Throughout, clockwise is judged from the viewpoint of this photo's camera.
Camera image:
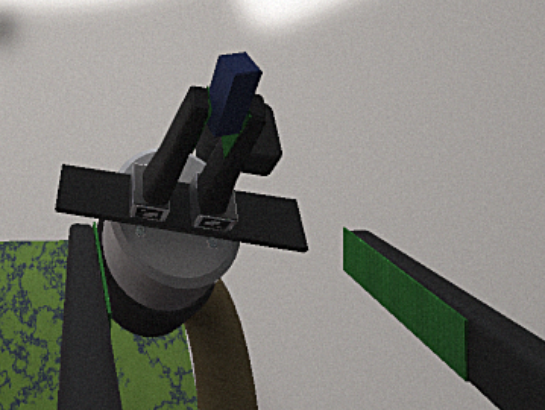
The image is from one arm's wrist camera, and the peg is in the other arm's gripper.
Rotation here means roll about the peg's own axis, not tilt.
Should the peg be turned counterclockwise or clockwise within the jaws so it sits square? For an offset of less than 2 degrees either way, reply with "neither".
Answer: Clockwise
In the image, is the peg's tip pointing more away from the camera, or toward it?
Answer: Toward
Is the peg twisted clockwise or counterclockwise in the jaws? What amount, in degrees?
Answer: Counterclockwise, 19.6 degrees
